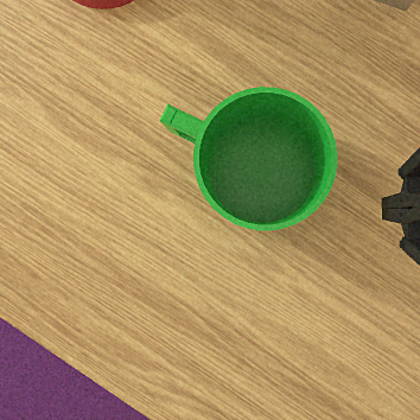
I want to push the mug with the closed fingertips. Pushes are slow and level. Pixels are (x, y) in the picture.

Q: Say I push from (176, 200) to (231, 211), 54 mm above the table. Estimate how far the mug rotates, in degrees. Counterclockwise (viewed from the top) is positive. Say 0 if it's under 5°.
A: 24
